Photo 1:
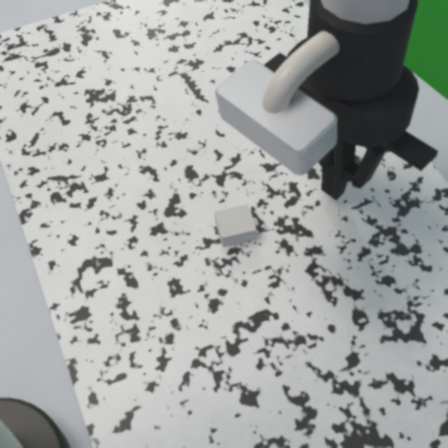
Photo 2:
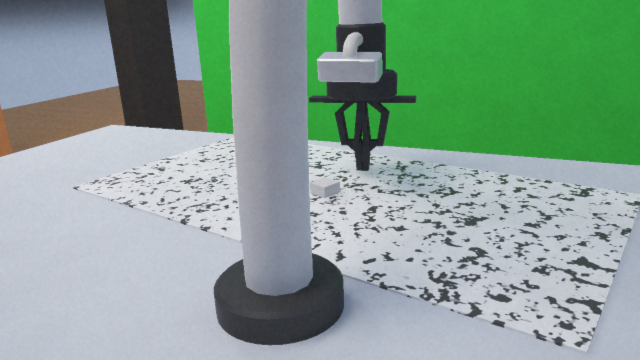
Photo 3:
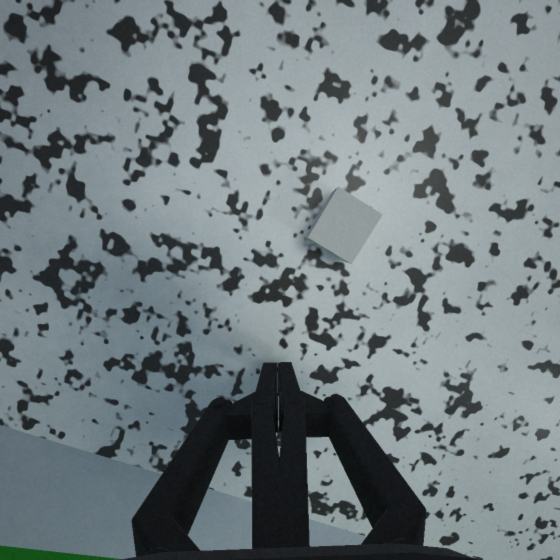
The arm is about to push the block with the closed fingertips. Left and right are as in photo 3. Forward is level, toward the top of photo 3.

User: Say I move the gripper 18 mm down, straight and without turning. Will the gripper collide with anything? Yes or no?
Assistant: Yes

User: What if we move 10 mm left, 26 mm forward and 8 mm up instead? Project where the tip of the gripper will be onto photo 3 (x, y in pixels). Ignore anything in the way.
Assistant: (255, 326)

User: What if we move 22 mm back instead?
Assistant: (277, 411)

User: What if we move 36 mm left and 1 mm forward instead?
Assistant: (204, 370)
